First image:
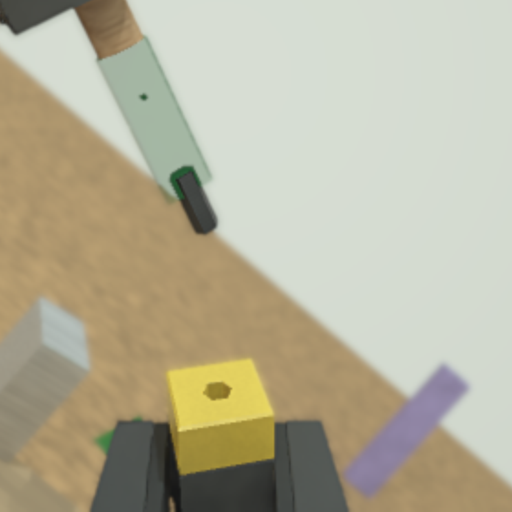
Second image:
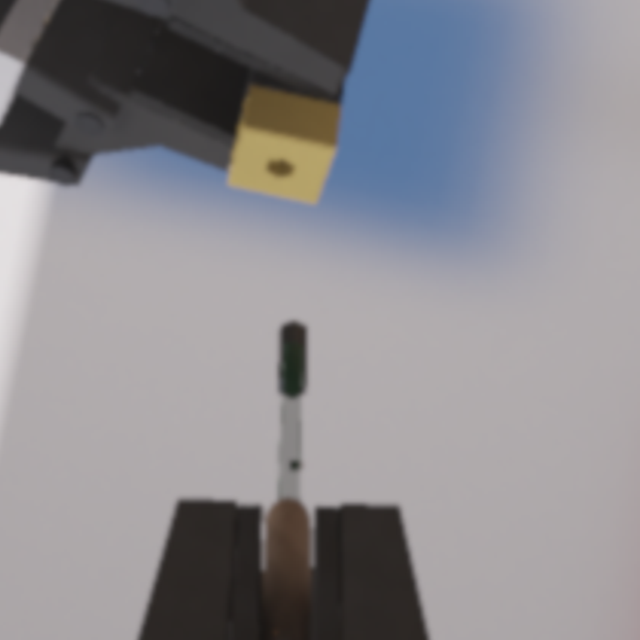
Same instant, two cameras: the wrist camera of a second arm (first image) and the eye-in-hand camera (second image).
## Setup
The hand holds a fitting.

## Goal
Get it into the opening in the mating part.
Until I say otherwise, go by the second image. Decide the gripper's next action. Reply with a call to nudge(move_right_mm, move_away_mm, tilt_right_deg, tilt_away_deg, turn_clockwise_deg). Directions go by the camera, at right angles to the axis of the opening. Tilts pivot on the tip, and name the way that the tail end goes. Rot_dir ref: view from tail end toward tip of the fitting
nudge(-4.9, -0.7, -4, 21, 11)
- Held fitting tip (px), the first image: [207, 228]
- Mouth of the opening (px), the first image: [217, 390]
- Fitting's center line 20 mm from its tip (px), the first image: [149, 107]
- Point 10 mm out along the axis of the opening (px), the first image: [215, 329]
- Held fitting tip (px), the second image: [293, 331]
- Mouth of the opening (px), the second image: [280, 168]
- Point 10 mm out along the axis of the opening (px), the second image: [270, 230]
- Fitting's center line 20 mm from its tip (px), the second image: [290, 454]
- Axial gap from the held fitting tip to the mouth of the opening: 23.4 mm
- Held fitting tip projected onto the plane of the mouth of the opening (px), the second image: [315, 177]
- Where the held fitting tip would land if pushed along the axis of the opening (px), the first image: [211, 369]
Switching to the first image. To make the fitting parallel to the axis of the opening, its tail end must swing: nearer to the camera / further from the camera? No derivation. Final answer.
Further
